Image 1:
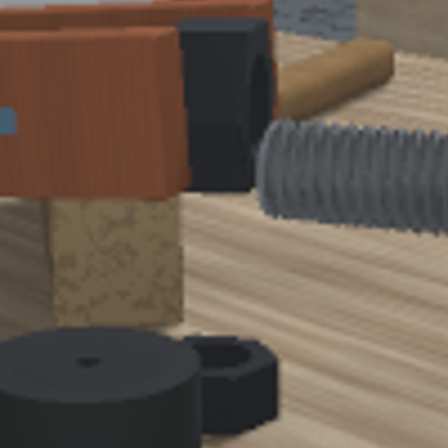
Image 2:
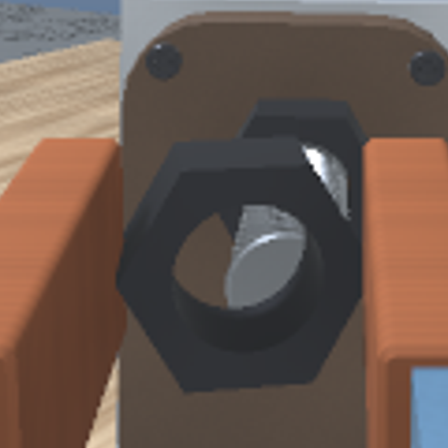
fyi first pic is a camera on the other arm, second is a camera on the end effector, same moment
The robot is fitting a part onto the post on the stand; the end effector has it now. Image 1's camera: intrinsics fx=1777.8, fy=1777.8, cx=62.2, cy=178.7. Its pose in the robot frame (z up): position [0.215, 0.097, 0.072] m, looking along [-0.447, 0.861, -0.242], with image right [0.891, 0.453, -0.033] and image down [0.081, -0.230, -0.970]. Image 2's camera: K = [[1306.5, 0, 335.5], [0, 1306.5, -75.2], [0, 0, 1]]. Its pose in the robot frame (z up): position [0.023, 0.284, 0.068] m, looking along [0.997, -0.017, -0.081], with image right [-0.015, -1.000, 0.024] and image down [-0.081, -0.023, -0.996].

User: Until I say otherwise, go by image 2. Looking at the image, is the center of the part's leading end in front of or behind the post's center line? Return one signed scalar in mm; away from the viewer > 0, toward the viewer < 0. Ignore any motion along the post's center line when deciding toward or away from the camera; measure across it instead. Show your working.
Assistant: Image 2: leading end at (235, 240), post at (286, 292)
Image 1: leading end at (259, 106), post at (273, 168)
Let g be the gap along the axis, d the offset away from image 2's camera, and s the offset to the right in image 2
s ≈ -5.6 mm
In image 2 it looks -4.1 mm out along the axis: 0.35 g + 0.93 d + 0.06 s = -4.1
In image 1 it looks 2.4 mm out along the axis: 0.93 g - 0.15 d + 0.33 s = 2.4
Solving: g = 3.7 mm, d = -5.4 mm
=> -5.4

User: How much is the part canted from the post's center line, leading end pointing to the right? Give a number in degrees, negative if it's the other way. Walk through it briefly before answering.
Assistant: Leading end at (235, 240)
10 mm back along its center line: (248, 278)
If it were straight, that would be at (225, 277)
The difference has a component of 22.0 px to the right
At about 11.78 px/mm, that's 22.0 / 11.78 = 1.9 mm
Its tail end leans asin(1.9 / 10) = 11° that way, so its leading end points to the left
=> -11

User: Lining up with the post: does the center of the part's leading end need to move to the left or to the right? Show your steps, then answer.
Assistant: Leading end at (235, 240), post at (286, 292)
Gap along the axis ≈ 3.6 mm
Pushed straight on, it lands at (238, 227)
Its miss has a component of 58.4 px to the left
Scale that way ≈ 10.48 px/mm
Offset = 58.4 / 10.48 = 5.6 mm
=> Right
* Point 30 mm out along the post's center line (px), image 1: (46, 148)
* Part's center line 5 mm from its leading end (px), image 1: (217, 104)
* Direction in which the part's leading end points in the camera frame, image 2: [-0.18, -0.09, 0.98]
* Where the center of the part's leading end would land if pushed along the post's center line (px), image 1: (288, 108)
